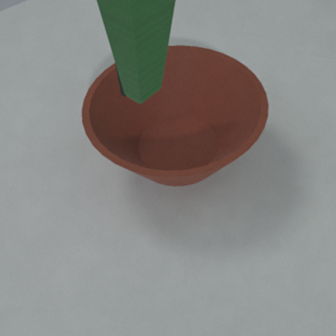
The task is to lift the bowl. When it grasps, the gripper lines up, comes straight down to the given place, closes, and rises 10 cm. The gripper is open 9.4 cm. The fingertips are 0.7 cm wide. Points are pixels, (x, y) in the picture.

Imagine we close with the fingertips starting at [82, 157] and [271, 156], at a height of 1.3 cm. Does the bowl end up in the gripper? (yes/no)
yes
